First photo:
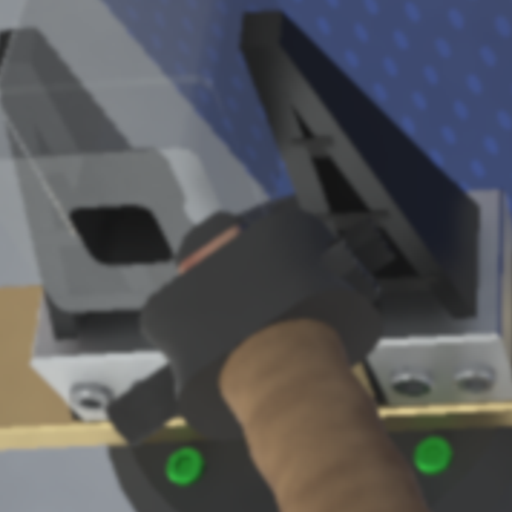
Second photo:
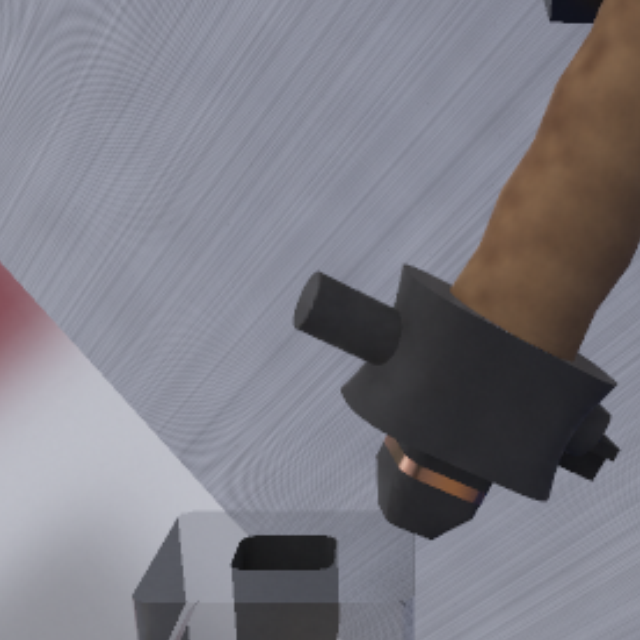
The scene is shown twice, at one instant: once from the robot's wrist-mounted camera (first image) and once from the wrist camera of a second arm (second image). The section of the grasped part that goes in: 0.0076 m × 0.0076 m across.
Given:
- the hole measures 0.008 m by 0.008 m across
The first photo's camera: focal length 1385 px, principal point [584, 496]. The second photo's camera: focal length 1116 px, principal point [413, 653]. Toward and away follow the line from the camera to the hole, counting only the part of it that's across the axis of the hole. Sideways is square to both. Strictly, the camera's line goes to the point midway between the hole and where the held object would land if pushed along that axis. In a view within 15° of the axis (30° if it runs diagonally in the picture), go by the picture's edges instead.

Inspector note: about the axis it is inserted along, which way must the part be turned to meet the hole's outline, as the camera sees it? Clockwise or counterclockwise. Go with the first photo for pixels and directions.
clockwise

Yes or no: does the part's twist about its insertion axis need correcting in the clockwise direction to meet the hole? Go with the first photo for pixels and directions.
Yes

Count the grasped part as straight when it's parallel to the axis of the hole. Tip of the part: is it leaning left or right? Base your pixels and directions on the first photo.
Left.

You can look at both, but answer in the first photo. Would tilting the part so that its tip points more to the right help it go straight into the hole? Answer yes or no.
yes

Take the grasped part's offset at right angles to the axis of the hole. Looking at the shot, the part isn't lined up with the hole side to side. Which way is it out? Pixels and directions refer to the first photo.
Right

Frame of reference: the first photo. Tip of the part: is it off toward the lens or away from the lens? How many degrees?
Away from the lens, 14°

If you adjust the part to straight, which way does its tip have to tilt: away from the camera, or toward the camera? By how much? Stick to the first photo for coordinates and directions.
Toward the camera, 14 degrees

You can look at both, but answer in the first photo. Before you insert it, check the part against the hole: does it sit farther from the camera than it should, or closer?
Closer
